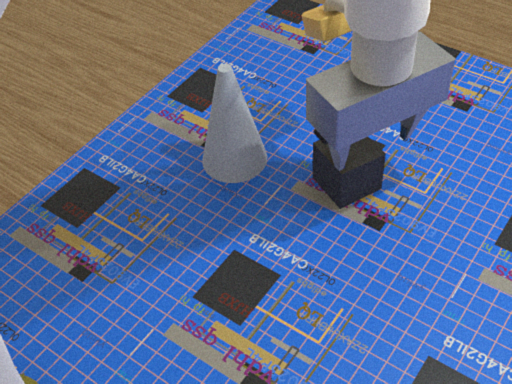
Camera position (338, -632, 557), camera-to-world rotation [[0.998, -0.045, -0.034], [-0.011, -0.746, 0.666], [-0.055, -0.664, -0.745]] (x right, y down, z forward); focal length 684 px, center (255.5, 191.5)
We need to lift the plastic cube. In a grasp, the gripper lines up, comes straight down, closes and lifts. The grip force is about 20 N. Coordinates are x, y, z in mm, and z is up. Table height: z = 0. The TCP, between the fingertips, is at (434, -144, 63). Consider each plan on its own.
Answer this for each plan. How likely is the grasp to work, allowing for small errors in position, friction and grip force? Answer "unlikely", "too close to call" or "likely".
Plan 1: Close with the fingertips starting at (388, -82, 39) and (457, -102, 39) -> unlikely
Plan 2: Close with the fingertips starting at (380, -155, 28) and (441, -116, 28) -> likely
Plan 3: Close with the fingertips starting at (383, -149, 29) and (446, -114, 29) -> likely
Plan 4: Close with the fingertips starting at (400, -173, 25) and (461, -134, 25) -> likely
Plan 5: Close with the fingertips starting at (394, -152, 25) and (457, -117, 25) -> too close to call
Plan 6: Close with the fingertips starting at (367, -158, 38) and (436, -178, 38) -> unlikely
